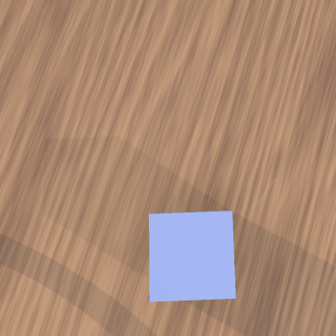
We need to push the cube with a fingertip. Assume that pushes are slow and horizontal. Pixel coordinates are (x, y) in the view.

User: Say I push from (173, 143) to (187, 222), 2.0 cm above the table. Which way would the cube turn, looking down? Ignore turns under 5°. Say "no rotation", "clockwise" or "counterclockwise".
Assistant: no rotation

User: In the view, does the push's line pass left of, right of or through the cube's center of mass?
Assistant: Through it
